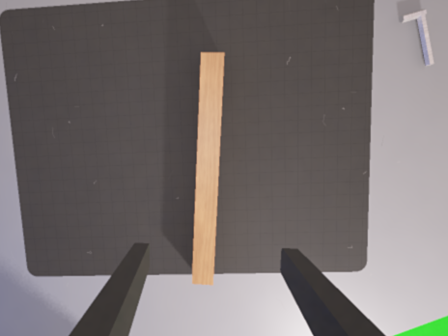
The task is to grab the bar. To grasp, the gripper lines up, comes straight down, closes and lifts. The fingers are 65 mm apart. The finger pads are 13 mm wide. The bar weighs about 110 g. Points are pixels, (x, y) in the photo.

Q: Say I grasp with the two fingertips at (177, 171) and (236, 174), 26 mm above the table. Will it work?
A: Yes
